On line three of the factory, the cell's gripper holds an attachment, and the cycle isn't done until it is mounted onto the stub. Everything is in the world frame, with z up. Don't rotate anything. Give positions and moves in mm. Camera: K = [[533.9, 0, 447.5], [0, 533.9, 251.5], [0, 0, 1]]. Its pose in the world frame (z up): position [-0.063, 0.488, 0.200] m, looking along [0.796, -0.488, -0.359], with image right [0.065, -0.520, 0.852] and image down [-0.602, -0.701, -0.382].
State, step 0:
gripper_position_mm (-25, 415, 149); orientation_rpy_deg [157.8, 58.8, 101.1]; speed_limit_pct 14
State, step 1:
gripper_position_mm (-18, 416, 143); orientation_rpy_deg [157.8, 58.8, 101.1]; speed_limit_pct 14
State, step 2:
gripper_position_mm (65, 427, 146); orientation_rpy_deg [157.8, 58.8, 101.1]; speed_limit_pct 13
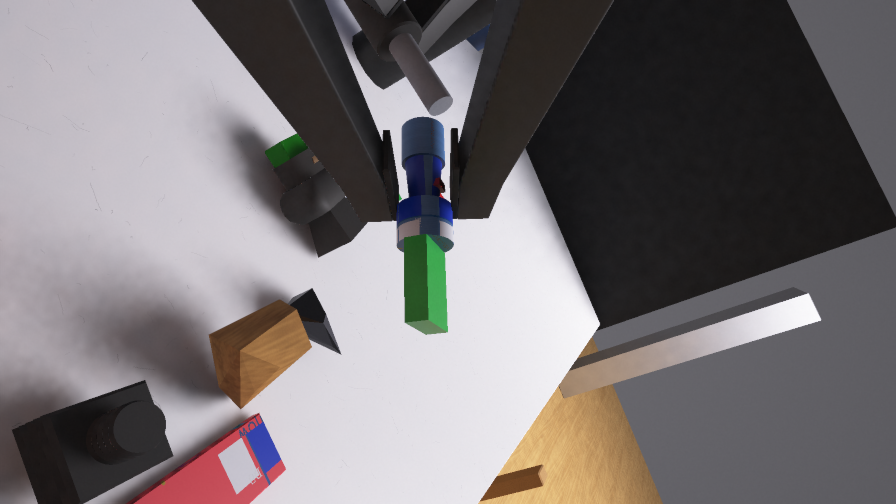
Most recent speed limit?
13%

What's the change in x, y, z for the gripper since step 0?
(90, 12, -3)

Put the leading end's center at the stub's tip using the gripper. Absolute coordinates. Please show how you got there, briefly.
Now at (65, 427, 146)
Move by (8, 1, 6)
x: 65 + 8 = 73
y: 427 + 1 = 428
z: 146 + 6 = 152
Answer: (73, 428, 152)
